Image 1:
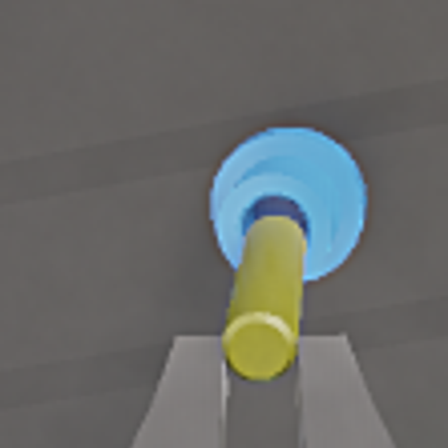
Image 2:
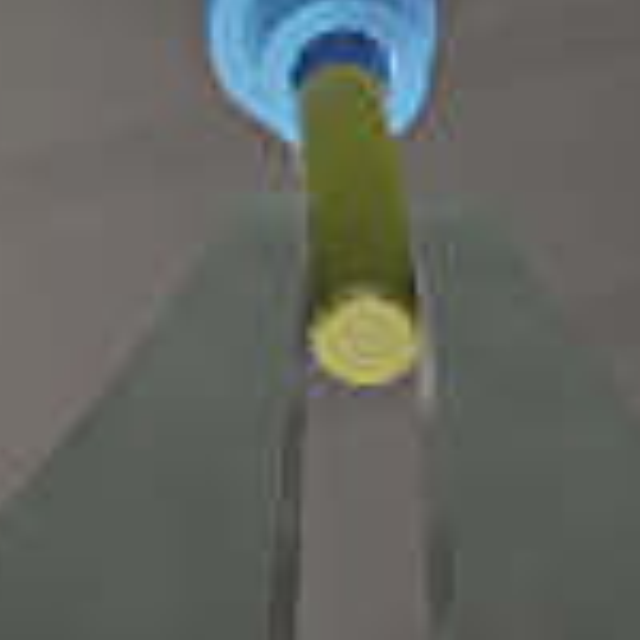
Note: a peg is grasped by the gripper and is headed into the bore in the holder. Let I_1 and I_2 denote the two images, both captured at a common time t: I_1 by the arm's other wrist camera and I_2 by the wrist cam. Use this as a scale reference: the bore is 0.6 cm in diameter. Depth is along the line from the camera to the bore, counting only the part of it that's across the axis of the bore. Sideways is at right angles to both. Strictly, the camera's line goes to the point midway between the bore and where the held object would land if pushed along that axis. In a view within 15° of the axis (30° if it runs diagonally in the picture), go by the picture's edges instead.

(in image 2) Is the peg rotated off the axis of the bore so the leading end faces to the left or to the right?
right
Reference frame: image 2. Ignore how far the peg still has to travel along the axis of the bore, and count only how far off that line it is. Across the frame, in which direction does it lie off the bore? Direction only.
left
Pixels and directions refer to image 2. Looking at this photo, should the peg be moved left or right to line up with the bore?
It should be moved right.
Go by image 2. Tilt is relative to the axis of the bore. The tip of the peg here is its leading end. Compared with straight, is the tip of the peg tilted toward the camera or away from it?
The tip is tilted 3° away from the camera.
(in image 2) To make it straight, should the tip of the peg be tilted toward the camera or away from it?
The tip should be tilted 3° toward the camera.
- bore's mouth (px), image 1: (274,230)
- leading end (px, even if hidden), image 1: (275,243)
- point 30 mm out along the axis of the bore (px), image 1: (209,335)
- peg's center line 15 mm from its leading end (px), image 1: (267,295)
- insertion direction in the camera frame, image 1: [0.09, -0.35, 0.93]
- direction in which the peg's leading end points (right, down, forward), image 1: [-0.02, -0.36, 0.93]
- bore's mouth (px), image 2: (342,76)
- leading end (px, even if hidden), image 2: (340,102)
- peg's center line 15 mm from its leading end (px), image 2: (354,218)
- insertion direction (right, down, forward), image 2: [-0.13, -0.26, 0.96]
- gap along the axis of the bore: 4.0 mm
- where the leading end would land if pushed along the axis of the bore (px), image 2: (330,75)
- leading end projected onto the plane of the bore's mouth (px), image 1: (282,231)
